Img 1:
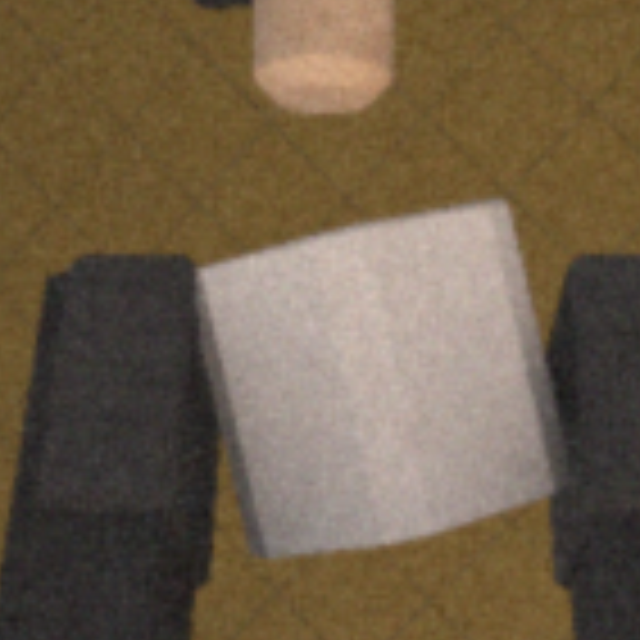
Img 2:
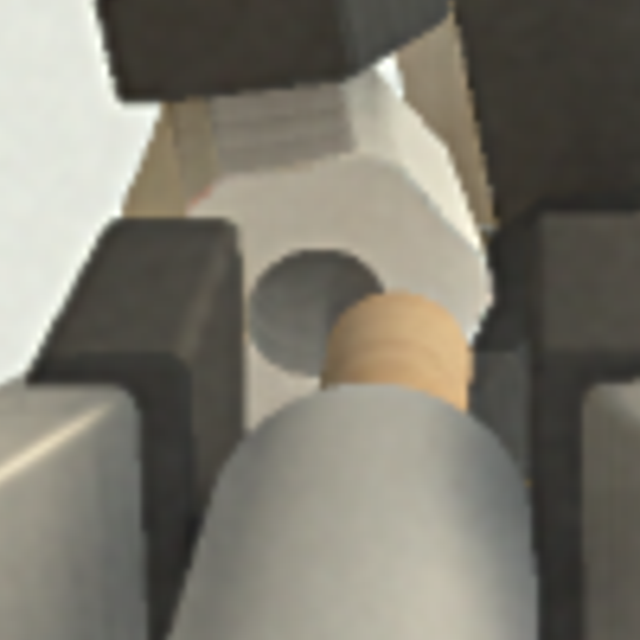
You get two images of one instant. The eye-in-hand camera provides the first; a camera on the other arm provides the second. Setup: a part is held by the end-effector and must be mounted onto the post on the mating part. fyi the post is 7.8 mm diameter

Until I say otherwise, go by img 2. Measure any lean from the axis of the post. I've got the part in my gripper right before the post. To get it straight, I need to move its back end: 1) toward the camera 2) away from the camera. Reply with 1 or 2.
2
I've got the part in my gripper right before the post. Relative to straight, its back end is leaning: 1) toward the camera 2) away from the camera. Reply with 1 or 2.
1
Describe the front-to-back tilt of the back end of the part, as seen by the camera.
Leaning toward the camera
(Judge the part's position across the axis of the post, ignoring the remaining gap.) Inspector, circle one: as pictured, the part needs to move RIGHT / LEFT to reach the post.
Right
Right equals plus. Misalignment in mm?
-5 mm
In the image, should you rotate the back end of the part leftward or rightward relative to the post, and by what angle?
Rightward, 12°
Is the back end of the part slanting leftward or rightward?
It slants leftward.
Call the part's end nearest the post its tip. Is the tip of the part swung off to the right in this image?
Yes.
